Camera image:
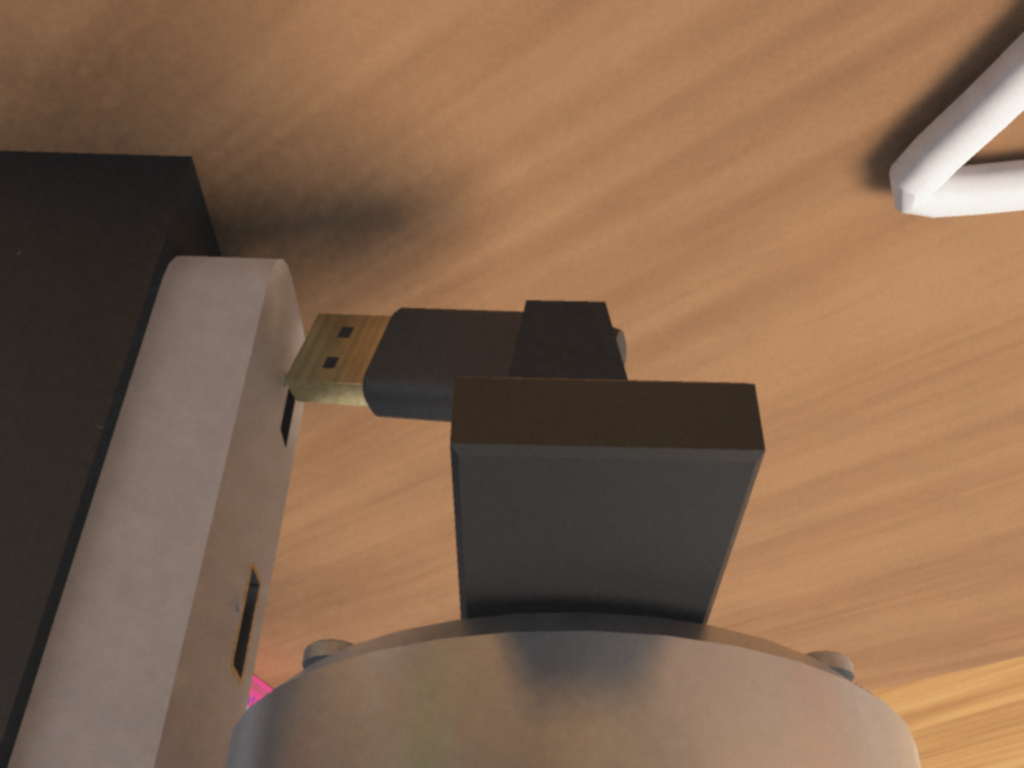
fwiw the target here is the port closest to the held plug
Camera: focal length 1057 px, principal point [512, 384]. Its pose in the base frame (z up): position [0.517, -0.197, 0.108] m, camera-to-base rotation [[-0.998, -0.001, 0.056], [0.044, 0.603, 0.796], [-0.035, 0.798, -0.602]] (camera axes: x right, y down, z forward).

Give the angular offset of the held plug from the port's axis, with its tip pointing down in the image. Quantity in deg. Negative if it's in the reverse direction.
-1
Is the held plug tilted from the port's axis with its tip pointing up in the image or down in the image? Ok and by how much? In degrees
1° up
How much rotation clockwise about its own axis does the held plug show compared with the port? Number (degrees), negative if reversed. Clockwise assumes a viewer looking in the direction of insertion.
2
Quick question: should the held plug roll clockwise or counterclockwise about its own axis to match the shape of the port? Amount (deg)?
2° counterclockwise
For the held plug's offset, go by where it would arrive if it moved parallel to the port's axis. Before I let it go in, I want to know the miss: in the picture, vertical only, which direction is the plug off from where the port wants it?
Up
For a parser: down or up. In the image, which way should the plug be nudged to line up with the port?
down
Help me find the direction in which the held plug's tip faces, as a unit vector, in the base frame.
[0.95, 0.22, -0.23]
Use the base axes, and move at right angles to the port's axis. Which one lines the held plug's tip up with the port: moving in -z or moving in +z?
+z
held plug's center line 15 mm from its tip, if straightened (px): [419, 360]
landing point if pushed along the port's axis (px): [282, 355]
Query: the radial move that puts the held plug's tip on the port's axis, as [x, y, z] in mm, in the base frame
[0.4, 8.2, 1.7]
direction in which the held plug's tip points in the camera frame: [-0.93, -0.05, 0.36]
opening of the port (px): [290, 402]
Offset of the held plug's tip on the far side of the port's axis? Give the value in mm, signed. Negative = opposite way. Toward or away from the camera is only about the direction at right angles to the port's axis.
-5.5
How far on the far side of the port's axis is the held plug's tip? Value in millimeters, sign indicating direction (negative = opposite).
-5.5
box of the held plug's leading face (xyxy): [282, 312, 330, 402]
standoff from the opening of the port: 3.3 mm
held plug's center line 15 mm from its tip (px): [407, 362]
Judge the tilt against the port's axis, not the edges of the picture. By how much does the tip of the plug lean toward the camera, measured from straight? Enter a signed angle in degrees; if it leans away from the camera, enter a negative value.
-20°
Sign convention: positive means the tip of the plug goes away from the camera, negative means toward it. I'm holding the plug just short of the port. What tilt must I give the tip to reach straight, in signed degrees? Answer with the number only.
-20
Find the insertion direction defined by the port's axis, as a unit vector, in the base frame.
[1.00, -0.05, 0.00]
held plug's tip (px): [307, 356]
